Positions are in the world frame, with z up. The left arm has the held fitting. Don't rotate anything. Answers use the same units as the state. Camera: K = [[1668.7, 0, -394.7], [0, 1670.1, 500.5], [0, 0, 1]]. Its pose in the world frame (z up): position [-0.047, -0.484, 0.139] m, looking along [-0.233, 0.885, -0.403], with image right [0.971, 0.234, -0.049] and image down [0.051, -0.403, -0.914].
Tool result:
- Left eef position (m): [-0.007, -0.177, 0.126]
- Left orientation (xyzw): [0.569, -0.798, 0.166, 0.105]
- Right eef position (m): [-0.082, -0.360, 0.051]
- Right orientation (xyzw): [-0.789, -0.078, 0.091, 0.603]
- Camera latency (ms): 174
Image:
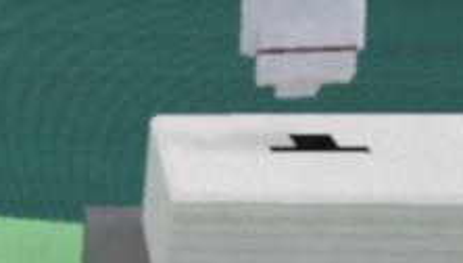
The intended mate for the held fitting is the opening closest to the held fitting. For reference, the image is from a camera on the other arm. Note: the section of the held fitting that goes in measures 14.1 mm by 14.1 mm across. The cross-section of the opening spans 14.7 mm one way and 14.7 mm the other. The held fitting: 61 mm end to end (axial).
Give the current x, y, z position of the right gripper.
[-0.082, -0.360, 0.051]
